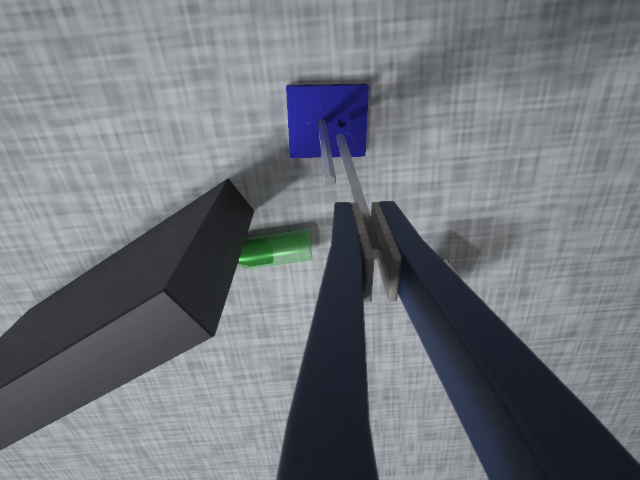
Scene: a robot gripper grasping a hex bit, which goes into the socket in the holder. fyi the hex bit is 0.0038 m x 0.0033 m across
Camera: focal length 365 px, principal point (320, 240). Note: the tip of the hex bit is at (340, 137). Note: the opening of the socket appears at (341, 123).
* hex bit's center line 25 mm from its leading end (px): (347, 160)
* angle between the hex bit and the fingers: 6°
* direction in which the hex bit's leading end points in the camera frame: [-0.06, -0.57, 0.82]

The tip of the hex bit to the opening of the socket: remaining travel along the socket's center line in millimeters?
Hard to tell when looking along the axis: roughly 11 to 29 mm. A side view would help.
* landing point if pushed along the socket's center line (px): (337, 127)
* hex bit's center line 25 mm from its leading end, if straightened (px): (345, 153)

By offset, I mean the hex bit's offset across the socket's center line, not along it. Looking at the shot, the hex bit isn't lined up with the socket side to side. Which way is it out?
Left

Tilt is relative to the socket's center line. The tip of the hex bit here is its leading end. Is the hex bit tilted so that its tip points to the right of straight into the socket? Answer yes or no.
no

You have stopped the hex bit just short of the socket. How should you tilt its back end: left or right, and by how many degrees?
Left, 2°

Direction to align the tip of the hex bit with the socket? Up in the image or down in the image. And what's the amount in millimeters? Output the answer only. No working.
2.0 mm up

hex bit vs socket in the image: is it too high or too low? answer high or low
low

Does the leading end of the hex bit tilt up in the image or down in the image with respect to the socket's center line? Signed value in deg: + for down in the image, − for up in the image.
-6

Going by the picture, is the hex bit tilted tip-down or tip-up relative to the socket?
tip-up

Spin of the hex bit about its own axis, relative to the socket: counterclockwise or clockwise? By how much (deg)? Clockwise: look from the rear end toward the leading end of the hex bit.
Unclear from this view: somewhere between 17° clockwise and 12° counterclockwise. A closer look or another angle would help.
